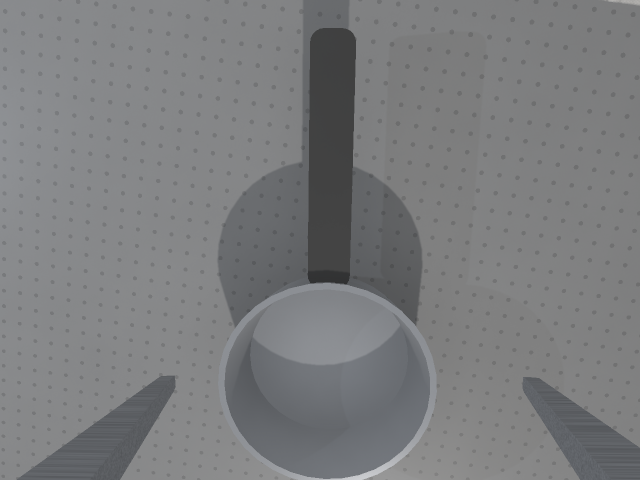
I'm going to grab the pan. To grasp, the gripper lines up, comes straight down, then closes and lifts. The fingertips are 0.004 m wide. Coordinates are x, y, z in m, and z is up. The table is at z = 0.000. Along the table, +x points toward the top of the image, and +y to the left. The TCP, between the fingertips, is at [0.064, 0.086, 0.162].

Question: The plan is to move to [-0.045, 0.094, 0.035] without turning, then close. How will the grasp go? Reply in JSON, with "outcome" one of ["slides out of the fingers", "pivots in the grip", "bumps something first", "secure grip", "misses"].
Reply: {"outcome": "slides out of the fingers"}

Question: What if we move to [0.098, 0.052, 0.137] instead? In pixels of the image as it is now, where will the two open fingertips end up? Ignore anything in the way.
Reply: [306, 246] and [620, 244]

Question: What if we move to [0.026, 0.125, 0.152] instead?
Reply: [73, 473] and [374, 478]
